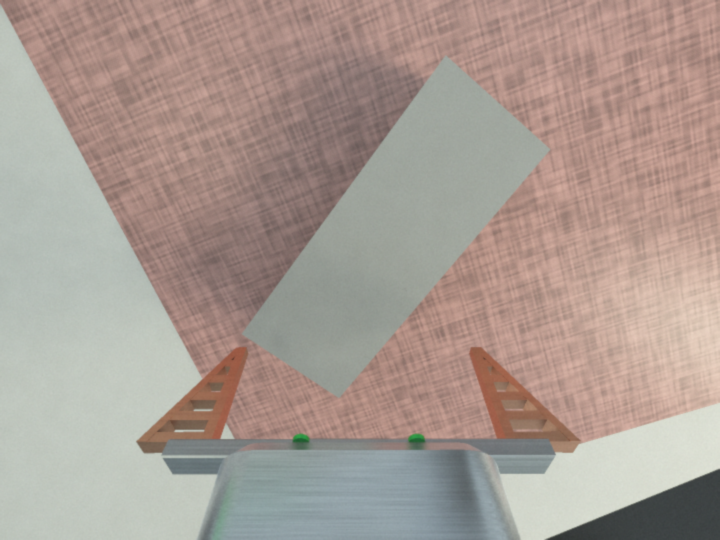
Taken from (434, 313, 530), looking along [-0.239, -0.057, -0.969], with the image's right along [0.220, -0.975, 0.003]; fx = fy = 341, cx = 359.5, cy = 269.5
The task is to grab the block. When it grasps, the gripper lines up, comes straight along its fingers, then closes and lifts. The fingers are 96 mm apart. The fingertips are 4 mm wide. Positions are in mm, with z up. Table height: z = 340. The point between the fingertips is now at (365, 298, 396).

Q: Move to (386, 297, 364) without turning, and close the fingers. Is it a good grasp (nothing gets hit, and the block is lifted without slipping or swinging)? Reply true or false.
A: false

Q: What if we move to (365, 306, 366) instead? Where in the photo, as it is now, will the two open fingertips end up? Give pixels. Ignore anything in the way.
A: (250, 319) and (436, 319)

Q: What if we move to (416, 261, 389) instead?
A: (356, 254) and (584, 254)

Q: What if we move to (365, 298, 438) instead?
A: (205, 414) and (512, 413)

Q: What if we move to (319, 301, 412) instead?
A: (212, 466) and (441, 465)

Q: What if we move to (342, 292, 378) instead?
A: (263, 378) and (455, 378)

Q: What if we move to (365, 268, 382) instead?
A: (318, 349) and (520, 349)

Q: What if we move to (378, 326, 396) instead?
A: (184, 309) and (414, 309)
